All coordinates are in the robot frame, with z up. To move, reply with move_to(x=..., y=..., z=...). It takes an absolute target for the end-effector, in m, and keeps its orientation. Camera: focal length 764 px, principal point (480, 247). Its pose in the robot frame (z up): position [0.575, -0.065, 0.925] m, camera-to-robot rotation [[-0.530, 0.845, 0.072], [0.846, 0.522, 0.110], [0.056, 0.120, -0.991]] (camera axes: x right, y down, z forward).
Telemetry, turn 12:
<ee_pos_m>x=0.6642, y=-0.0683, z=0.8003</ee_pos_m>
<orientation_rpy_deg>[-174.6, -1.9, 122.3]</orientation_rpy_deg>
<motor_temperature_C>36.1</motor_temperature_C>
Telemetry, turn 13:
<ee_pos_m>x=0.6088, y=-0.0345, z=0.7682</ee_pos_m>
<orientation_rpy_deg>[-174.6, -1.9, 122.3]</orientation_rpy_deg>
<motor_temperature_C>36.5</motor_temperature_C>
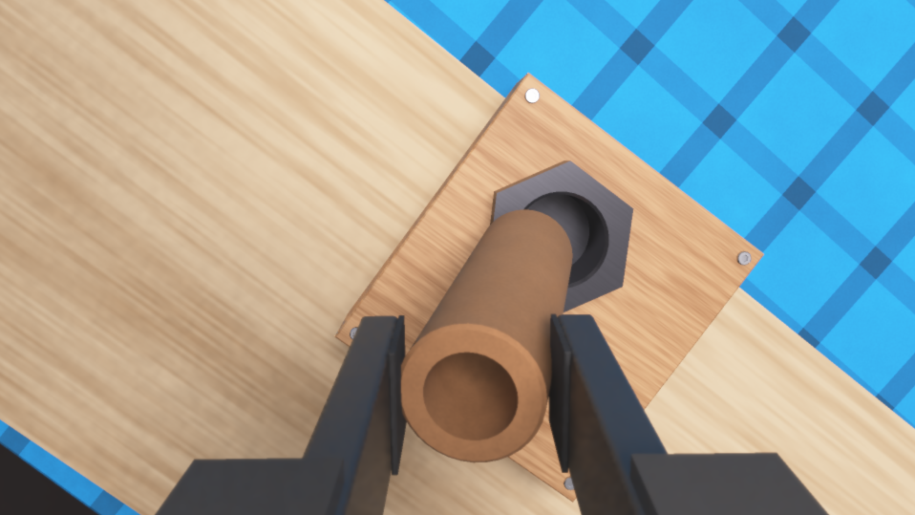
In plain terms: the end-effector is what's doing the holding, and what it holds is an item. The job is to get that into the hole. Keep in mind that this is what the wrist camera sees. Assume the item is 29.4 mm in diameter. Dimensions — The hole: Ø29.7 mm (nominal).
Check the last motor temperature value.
36.5 C
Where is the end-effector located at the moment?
x=0.6088, y=-0.0345, z=0.7682
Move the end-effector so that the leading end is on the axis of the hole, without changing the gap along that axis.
move_to(x=0.5991, y=-0.0264, z=0.7682)
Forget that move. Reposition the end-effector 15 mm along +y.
move_to(x=0.6088, y=-0.0195, z=0.7682)
